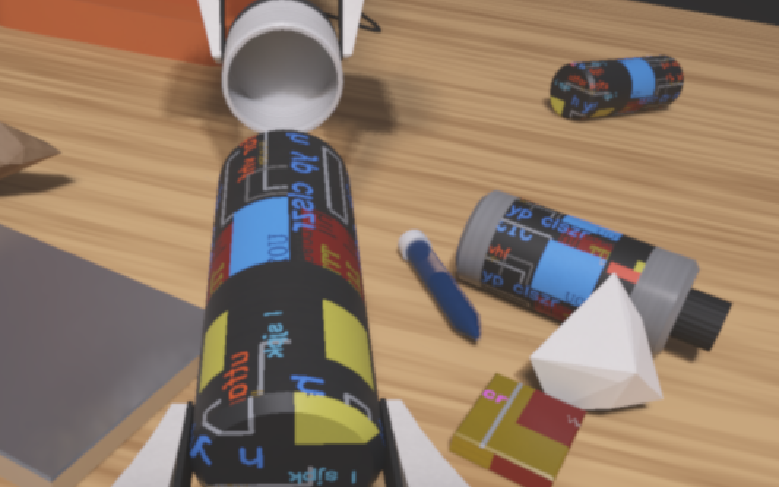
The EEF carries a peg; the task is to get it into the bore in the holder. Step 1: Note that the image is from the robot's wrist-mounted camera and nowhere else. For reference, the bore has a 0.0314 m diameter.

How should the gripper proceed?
It's lined up and straight, so guide it straight in.
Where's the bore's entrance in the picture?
[282, 83]
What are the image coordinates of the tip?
[284, 183]
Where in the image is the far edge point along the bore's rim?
[283, 133]
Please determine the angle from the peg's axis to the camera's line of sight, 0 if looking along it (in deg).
31.9°
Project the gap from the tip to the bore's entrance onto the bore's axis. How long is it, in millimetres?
53 mm
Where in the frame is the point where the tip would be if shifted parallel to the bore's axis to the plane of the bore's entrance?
[282, 84]
